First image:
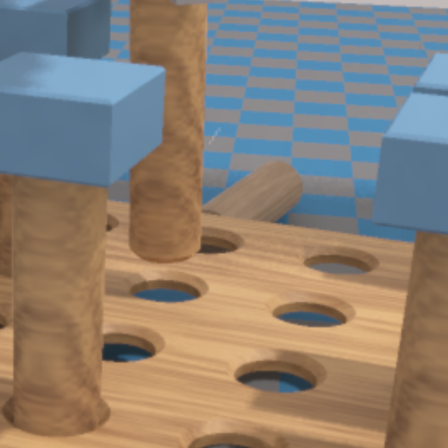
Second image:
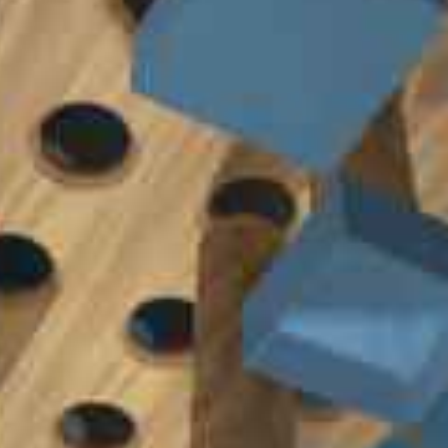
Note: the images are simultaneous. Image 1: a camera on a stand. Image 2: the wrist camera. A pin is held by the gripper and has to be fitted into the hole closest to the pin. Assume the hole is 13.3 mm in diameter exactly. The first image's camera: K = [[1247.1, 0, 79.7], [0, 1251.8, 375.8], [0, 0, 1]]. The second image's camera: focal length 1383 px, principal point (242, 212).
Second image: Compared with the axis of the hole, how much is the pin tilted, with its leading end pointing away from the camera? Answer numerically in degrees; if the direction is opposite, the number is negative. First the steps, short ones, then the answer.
Leading end at (243, 245)
30 mm back along its center line: (243, 394)
If it were straight, that would be at (244, 400)
The difference has a component of 6.6 px toward the camera
At about 5.47 px/mm, that's 6.6 / 5.47 = 1.2 mm
Its rear end leans asin(1.2 / 30) = 2° that way, so its leading end points away from the camera
Answer: 2
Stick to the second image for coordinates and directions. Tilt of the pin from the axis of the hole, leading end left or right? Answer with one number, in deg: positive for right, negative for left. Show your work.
Leading end at (243, 245)
30 mm back along its center line: (243, 394)
If it were straight, that would be at (244, 400)
The difference has a component of 0.7 px left
At about 7.96 px/mm, that's 0.7 / 7.96 = 0.1 mm
Its rear end leans asin(0.1 / 30) = 0° that way
Answer: 0
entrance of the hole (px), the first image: (165, 285)
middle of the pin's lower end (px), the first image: (164, 253)
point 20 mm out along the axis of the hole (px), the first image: (171, 181)
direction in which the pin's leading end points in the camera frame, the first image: [0.02, 0.89, 0.45]
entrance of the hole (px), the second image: (252, 218)
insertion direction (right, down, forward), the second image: [0.00, -0.64, 0.77]
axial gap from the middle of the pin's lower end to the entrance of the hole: 7.0 mm
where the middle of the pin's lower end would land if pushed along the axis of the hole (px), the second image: (242, 214)
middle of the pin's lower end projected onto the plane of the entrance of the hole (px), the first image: (162, 288)
